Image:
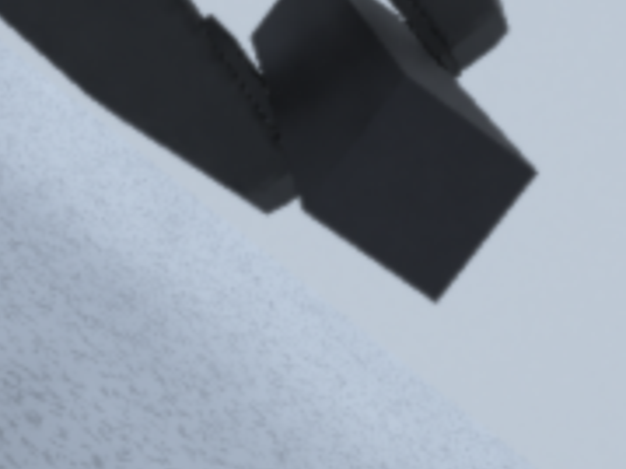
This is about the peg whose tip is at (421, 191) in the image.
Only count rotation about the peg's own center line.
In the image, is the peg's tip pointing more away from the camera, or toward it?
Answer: Toward
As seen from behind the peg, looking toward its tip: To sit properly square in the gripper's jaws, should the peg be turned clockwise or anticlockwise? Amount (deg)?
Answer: 16 degrees anticlockwise
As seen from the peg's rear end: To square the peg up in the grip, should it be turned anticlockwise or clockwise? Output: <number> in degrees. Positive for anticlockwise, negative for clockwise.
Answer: 16
